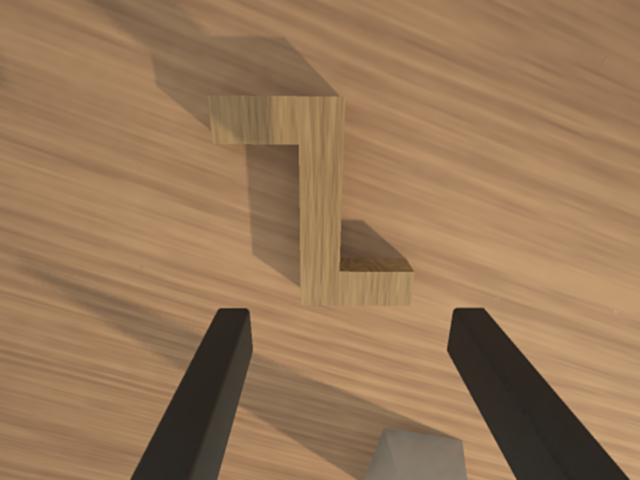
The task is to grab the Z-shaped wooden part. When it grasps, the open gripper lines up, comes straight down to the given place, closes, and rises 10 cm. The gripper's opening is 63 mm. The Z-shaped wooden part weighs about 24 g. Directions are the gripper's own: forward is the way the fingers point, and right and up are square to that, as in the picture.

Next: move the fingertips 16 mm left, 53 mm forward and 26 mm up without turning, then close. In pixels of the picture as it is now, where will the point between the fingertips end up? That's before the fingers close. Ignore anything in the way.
(305, 206)

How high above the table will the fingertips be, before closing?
5 mm

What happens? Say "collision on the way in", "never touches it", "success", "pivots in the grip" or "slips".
success

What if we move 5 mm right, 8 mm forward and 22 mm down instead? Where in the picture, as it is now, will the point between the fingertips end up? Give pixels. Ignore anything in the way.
(361, 364)

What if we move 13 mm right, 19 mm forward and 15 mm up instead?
(381, 259)

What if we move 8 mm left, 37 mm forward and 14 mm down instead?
(322, 304)

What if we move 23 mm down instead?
(348, 384)
